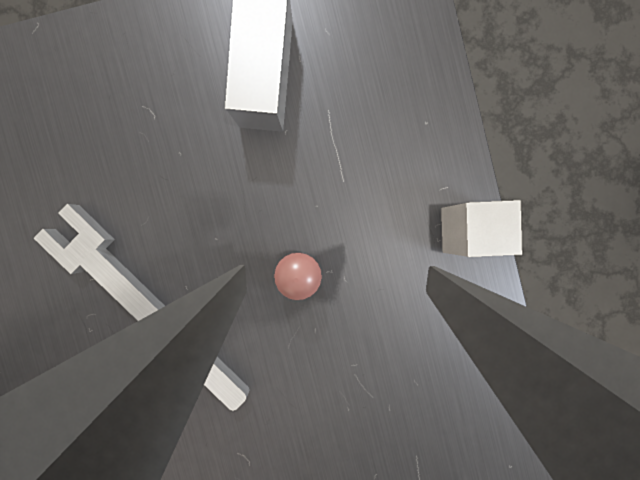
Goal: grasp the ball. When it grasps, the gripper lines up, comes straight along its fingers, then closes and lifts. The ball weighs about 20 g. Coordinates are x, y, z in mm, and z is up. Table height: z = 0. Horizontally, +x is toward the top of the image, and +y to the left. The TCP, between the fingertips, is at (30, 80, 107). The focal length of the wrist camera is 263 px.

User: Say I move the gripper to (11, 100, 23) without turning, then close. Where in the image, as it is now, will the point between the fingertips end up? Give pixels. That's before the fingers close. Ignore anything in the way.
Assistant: (306, 282)

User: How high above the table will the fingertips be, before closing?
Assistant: 23 mm

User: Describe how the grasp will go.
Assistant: It's held firmly, and lifts cleanly.
